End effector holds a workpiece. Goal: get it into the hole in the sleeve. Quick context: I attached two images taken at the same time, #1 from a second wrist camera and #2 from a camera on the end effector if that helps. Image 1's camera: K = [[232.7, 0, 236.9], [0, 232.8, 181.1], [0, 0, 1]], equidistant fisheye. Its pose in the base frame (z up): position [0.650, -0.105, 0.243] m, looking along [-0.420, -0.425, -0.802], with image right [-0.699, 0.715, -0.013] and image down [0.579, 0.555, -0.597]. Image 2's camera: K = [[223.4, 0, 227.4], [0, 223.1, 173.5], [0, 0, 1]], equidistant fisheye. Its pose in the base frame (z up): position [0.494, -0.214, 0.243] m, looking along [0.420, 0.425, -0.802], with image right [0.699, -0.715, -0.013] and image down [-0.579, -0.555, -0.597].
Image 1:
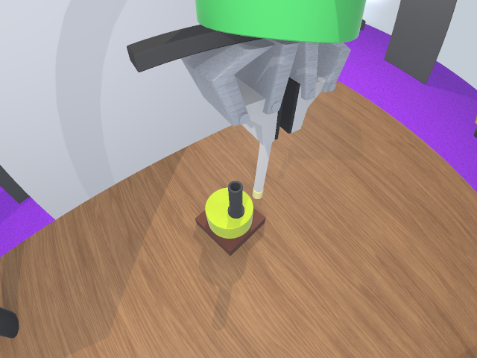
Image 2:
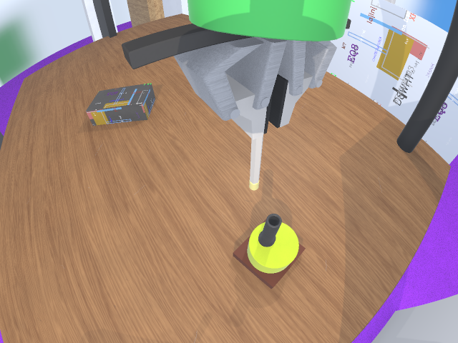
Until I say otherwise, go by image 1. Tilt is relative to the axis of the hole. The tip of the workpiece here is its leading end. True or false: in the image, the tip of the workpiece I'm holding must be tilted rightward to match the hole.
True
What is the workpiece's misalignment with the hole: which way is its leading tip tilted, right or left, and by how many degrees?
Left, 2 degrees
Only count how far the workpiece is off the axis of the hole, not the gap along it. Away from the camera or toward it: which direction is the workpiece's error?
Toward the camera.
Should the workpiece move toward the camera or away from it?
away
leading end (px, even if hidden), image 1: (257, 195)
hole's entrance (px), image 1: (235, 186)
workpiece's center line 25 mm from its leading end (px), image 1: (260, 174)
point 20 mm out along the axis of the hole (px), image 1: (234, 171)
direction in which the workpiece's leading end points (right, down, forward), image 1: [-0.03, 0.60, 0.80]
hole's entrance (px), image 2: (274, 220)
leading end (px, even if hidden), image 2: (253, 187)
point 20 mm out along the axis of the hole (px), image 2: (278, 208)
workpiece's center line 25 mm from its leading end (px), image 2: (255, 166)
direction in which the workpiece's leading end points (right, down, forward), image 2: [0.05, 0.60, 0.80]
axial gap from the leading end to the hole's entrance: 17.2 mm
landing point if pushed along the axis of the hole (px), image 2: (252, 198)
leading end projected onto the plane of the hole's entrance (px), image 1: (255, 207)
